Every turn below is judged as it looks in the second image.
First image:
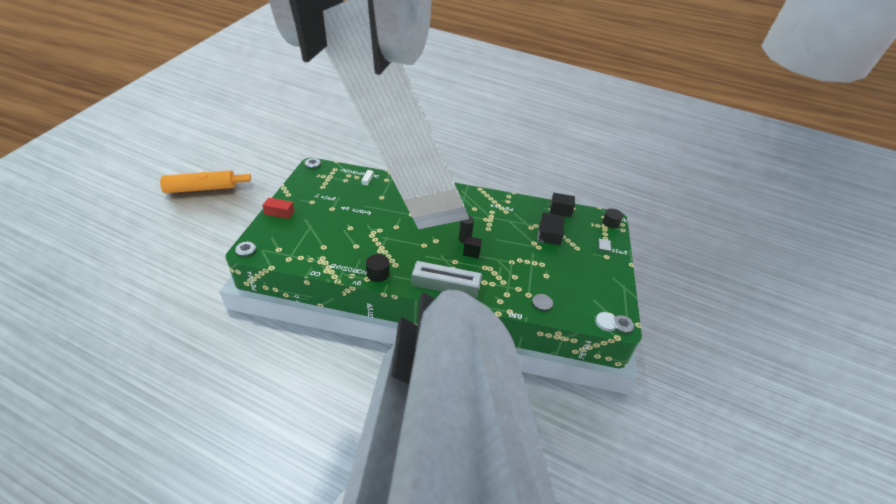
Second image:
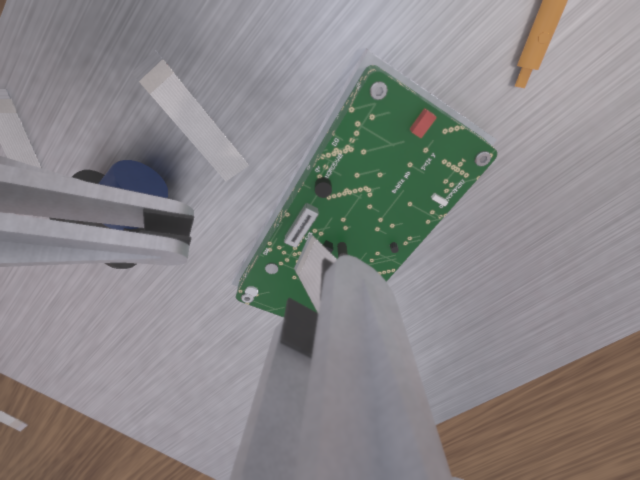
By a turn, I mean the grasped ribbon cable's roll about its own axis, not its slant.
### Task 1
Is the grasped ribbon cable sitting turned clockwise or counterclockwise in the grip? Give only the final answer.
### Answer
counterclockwise
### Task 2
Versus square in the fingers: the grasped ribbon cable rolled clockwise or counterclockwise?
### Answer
counterclockwise
